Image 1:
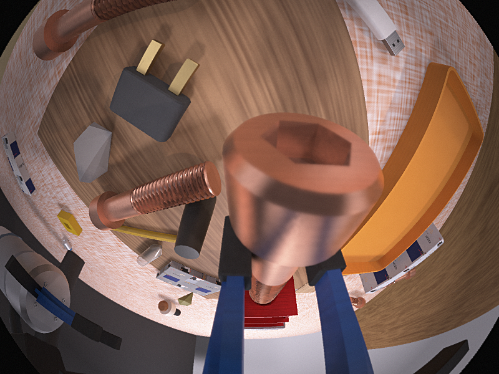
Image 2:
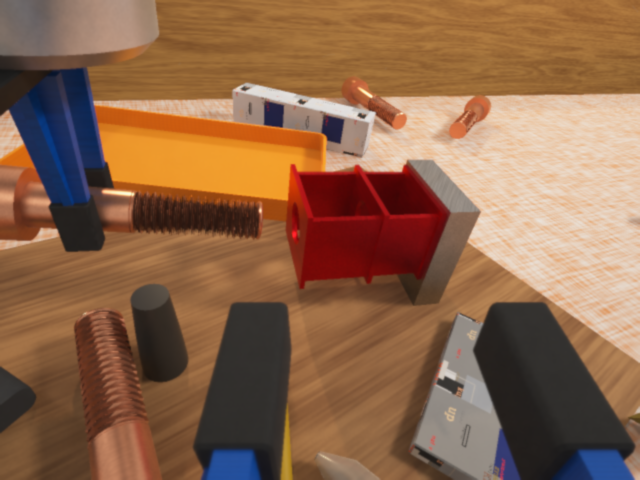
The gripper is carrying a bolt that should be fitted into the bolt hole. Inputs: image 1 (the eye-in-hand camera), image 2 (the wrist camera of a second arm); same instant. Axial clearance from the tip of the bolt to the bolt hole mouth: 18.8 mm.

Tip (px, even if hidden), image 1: (262, 291)
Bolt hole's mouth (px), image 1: (263, 293)
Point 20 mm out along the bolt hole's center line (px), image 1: (265, 285)
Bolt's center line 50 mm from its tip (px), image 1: (270, 269)
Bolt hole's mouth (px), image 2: (295, 223)
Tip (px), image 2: (260, 220)
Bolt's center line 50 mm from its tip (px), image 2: (151, 213)
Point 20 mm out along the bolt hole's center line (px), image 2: (257, 224)
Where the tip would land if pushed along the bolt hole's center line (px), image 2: (296, 219)
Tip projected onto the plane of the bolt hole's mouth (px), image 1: (261, 298)
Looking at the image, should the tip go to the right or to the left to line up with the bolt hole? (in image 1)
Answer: Right
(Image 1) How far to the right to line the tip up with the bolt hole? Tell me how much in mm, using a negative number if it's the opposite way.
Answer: 1
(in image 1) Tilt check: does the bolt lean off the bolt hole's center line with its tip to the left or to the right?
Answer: Left
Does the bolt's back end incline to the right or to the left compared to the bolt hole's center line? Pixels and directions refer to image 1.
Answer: Right
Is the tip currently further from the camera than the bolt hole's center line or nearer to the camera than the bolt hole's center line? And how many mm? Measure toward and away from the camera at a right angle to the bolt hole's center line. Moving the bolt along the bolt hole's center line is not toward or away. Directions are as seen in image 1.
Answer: Nearer, 5 mm
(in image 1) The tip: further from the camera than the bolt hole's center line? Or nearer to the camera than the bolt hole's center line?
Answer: Nearer
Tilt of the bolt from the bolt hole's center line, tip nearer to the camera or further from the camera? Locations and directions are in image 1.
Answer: Further
